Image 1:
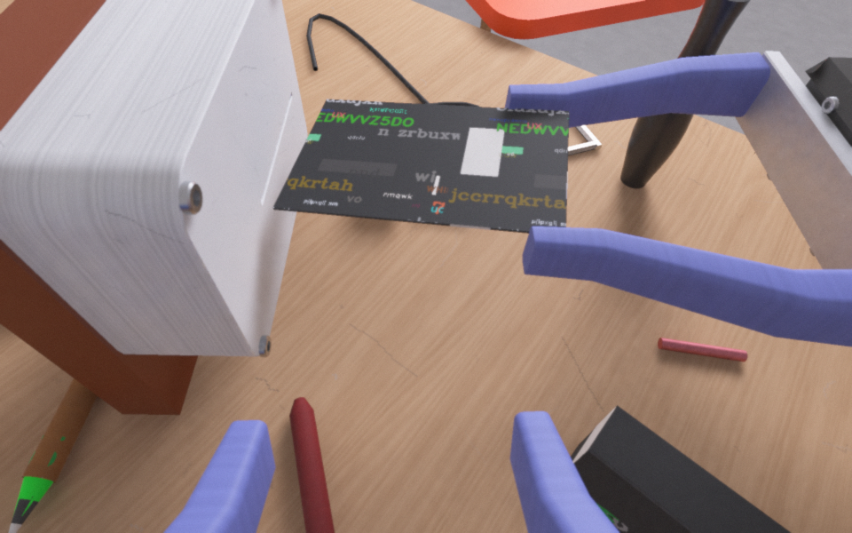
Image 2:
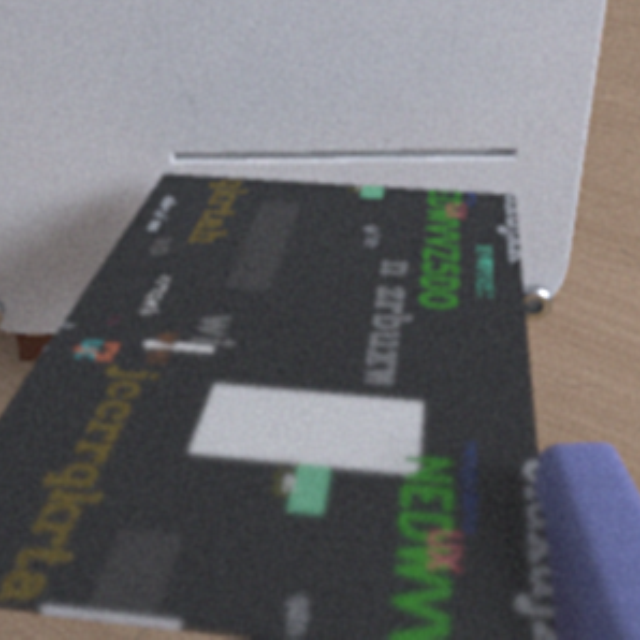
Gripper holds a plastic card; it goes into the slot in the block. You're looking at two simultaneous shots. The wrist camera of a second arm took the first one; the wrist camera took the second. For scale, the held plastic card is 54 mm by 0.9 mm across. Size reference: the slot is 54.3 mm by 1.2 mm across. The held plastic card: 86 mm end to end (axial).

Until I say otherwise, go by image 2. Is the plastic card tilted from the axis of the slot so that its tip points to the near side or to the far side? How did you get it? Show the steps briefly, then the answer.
Tip at (335, 185)
50 mm back along its center line: (281, 371)
If it were straight, that would be at (363, 414)
The difference has a component of 46.7 px to the near side
At about 7.0 px/mm, that's 46.7 / 7.0 = 6.7 mm
Its rear end leans asin(6.7 / 50) = 8° that way, so its tip points to the far side
Answer: Far side
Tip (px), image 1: (302, 149)
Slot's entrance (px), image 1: (278, 143)
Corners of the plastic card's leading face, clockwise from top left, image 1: (324, 101), (325, 103), (274, 206), (273, 204)
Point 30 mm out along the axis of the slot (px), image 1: (368, 146)
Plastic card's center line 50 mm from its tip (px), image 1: (450, 159)
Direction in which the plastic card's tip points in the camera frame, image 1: [-0.98, -0.11, 0.17]
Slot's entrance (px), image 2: (344, 156)
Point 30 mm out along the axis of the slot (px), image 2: (360, 264)
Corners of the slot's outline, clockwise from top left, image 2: (179, 154), (508, 150), (507, 157), (180, 161)
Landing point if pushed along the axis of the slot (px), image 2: (332, 159)
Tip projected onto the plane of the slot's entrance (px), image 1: (277, 148)
